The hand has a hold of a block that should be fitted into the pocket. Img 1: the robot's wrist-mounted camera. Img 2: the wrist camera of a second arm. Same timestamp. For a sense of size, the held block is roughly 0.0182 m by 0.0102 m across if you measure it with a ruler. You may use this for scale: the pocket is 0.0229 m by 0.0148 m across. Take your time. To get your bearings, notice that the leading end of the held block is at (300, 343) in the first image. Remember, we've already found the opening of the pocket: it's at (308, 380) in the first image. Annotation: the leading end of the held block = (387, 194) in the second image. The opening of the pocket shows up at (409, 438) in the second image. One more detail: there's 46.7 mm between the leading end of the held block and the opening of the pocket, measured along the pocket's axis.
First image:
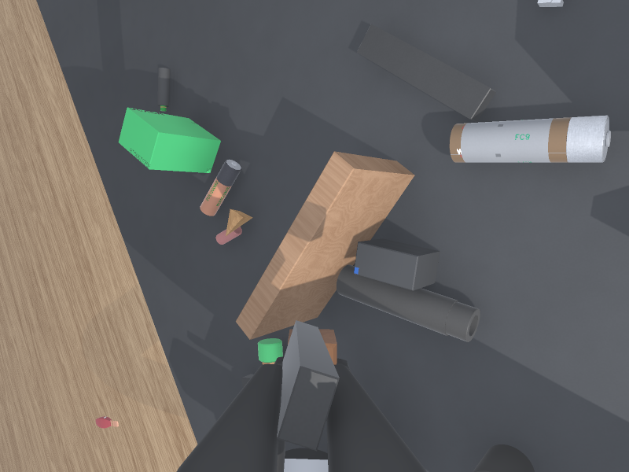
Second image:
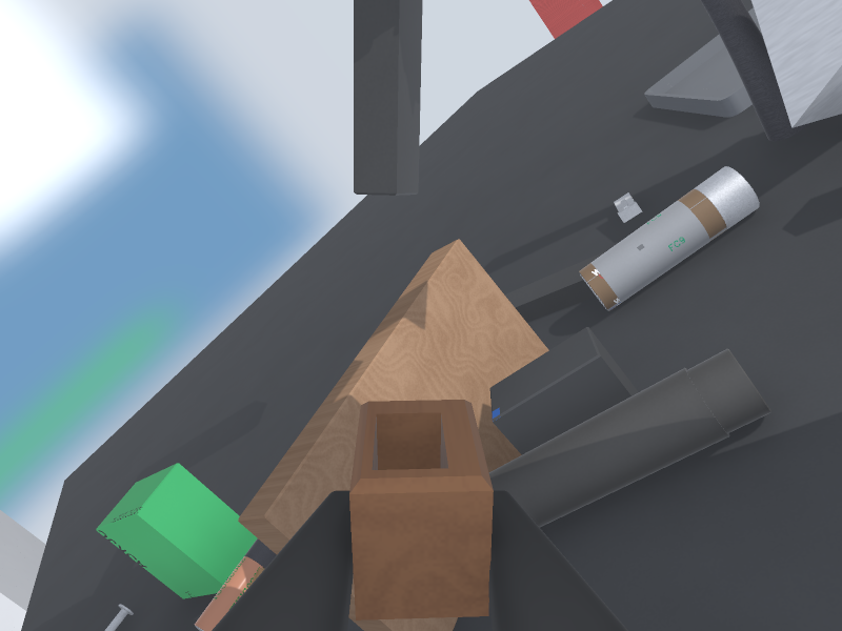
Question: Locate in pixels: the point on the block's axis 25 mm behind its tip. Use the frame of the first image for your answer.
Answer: (301, 355)
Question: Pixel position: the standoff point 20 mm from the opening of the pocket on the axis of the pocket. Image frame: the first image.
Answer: (308, 395)
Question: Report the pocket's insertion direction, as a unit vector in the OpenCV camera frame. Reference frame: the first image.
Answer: [-0.02, -0.05, 1.00]
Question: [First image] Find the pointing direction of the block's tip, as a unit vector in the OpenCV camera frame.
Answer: [-0.05, 0.06, 1.00]
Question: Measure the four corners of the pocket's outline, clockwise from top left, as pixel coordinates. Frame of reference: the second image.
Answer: (376, 413), (440, 412), (448, 468), (372, 470)
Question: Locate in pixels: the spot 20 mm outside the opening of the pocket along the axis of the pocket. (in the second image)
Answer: (408, 351)
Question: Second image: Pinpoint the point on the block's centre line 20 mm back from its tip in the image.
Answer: (388, 106)
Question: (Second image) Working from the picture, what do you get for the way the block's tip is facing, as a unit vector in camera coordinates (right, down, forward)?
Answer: [-0.02, 0.98, 0.21]
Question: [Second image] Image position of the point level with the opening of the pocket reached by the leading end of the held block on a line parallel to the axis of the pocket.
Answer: (391, 373)
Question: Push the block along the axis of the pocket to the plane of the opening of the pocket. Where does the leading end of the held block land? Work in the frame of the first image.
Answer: (301, 318)
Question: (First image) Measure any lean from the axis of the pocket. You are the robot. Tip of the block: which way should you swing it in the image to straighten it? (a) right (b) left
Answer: a
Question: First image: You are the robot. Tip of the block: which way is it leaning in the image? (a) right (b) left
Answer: b
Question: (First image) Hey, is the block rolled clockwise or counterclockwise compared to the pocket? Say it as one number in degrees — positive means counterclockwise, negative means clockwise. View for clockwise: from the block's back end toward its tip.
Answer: -17
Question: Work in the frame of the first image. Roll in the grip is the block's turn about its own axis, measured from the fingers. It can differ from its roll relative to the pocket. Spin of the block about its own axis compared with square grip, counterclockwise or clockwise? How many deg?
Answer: 17° clockwise
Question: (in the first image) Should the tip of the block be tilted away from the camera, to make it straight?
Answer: No
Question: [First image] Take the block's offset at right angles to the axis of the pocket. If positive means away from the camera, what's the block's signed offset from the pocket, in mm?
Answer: -34 mm
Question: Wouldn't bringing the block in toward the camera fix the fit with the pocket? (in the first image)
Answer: No
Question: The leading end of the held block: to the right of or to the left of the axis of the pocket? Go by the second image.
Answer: Left
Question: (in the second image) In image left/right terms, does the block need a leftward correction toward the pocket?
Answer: No
